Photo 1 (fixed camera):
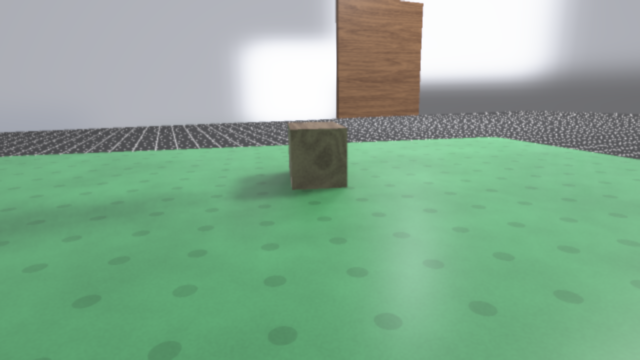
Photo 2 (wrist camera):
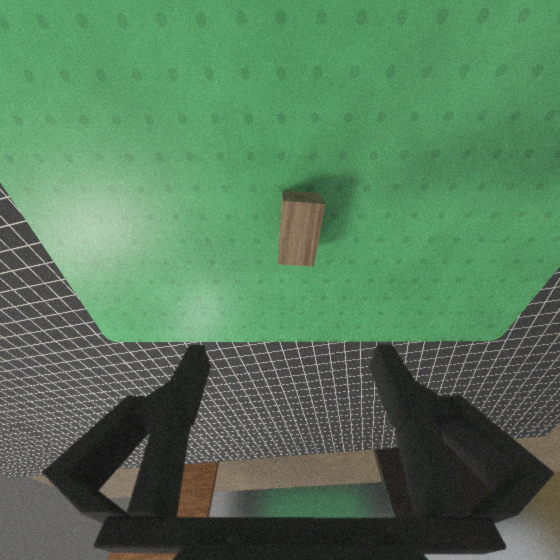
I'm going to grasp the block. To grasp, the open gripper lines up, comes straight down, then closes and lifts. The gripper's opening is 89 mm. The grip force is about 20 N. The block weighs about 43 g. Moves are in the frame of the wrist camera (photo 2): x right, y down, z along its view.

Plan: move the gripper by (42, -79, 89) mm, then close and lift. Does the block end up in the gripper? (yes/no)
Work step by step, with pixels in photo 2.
Open fingertips: (283, 240) and (377, 240)
Their height above the table: 22 mm
Way in: a finger hits the block at (283, 256).
Answer: no

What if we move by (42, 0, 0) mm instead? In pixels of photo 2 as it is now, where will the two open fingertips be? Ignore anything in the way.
(284, 356) and (449, 355)

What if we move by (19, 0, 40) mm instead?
(252, 337) and (375, 336)

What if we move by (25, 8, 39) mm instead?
(261, 347) and (384, 347)

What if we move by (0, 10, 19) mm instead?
(217, 361) and (359, 361)
